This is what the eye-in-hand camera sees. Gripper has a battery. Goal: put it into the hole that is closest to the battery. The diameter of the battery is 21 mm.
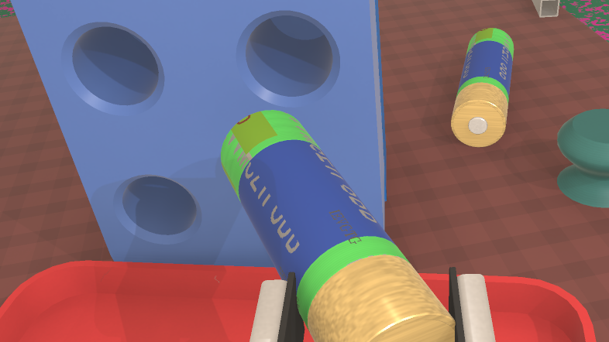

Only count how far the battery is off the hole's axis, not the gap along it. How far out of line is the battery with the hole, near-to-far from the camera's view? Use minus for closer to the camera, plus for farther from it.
+14.3 mm
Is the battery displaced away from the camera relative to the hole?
Yes
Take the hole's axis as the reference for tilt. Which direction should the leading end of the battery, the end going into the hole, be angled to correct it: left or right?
right
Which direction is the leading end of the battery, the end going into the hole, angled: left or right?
left
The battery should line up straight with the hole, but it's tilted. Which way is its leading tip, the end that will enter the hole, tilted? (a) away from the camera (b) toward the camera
a
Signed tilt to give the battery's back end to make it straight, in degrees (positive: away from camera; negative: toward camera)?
+9°
